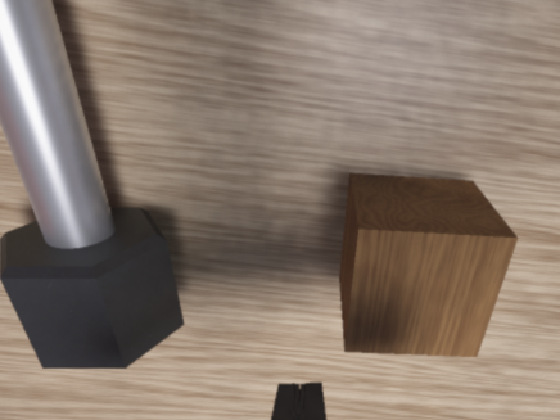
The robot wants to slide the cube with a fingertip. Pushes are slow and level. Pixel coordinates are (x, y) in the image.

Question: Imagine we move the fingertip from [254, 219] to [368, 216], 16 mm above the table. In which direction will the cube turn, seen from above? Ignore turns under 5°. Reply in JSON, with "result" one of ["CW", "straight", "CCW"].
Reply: {"result": "CW"}
